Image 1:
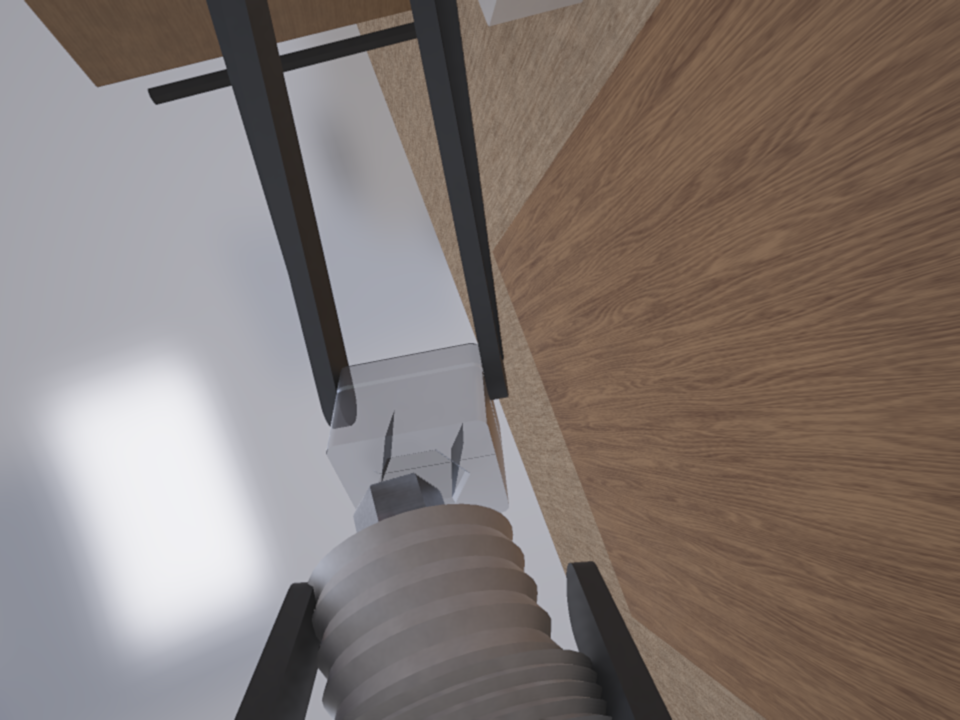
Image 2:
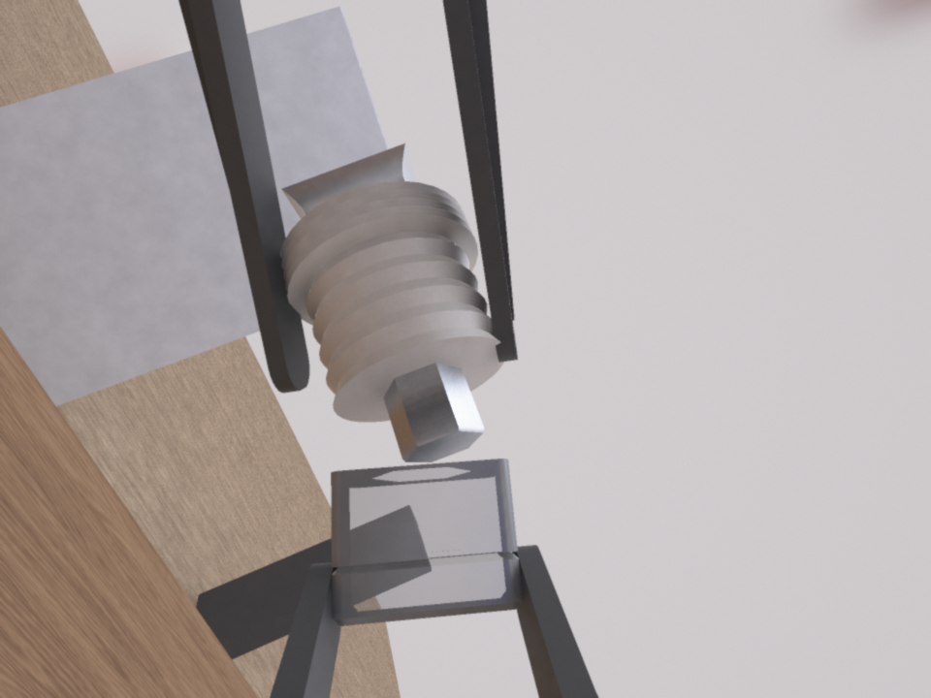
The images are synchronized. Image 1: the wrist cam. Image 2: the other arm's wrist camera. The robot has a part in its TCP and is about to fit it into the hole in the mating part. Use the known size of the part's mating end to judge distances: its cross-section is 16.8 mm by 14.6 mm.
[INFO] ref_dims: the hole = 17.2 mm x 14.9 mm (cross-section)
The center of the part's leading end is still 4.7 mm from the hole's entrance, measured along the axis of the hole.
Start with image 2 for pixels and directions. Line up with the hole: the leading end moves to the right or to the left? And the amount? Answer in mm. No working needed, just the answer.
Left, 4.7 mm
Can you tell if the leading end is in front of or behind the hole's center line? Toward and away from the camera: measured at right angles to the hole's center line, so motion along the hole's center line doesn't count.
In front
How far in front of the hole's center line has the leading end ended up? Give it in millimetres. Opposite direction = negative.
+1.5
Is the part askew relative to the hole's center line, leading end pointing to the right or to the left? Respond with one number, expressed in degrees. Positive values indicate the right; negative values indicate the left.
+14
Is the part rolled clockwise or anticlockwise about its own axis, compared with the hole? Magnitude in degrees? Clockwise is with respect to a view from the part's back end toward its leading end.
Clockwise, 9°
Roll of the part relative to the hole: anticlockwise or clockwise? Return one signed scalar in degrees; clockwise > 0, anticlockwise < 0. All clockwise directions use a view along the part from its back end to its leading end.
+9
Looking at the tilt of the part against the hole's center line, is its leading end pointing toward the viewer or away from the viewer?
Toward
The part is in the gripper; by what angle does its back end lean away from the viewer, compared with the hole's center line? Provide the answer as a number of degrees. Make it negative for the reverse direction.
+7
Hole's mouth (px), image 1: [422, 481]
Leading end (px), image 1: [396, 499]
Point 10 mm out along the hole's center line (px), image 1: [421, 524]
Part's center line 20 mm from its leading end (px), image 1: [423, 596]
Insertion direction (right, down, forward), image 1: [-0.06, -0.64, 0.77]
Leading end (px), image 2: [444, 447]
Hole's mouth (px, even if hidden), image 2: [421, 474]
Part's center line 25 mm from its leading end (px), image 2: [406, 337]
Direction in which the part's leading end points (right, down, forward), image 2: [0.33, 0.85, -0.40]
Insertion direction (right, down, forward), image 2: [0.08, 0.94, -0.32]
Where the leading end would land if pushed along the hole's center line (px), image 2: [446, 472]
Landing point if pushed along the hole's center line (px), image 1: [397, 480]
